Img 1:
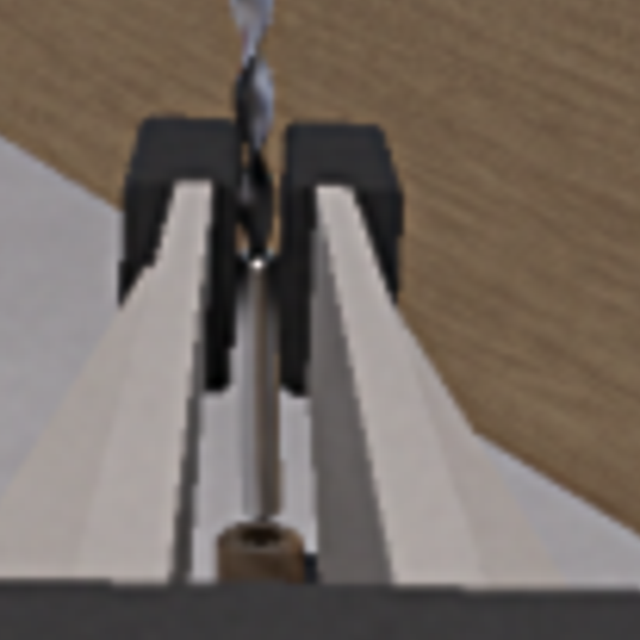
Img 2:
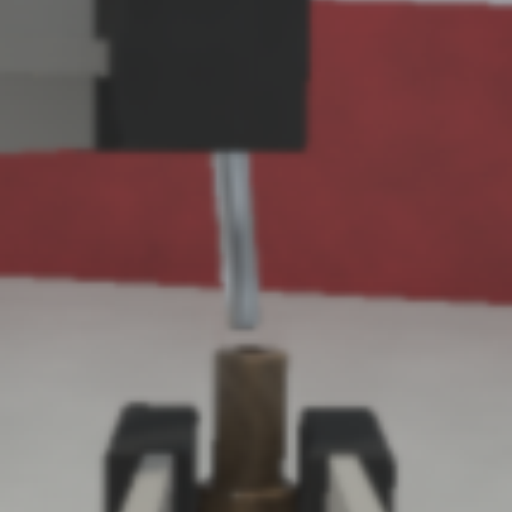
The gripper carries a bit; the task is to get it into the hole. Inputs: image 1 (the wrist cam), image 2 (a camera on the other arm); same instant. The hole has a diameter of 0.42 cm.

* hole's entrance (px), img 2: (251, 350)
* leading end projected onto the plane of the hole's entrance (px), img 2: (244, 351)
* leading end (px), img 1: (261, 514)
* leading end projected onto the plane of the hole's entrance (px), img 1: (260, 541)
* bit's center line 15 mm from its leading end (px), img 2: (233, 191)
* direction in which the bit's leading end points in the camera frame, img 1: [0.00, 0.96, 0.27]
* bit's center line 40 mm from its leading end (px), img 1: (253, 93)
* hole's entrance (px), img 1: (260, 536)
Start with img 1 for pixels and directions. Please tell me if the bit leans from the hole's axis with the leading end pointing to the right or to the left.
right
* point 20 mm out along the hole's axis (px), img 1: (269, 328)
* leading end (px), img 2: (244, 328)
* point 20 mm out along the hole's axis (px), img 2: (255, 168)
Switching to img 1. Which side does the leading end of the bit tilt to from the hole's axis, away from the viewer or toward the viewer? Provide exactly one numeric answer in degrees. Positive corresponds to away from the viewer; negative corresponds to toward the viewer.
+5
